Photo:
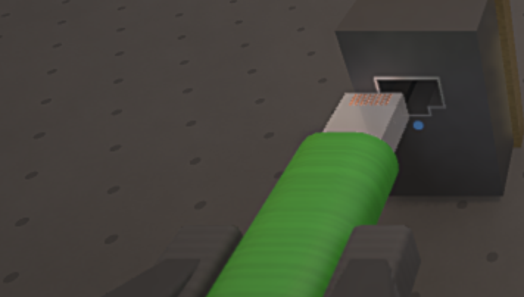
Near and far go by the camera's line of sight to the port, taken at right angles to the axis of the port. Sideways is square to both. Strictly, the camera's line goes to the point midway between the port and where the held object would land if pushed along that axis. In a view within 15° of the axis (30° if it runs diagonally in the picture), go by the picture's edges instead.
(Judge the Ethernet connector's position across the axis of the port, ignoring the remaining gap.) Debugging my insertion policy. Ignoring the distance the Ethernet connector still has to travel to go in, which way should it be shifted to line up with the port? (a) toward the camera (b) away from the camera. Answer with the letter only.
a
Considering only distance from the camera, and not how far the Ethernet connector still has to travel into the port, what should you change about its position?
Move it closer to the camera
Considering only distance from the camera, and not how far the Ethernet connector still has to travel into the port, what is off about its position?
It is too far from the camera
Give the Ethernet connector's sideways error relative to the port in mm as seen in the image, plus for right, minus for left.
-4.7 mm
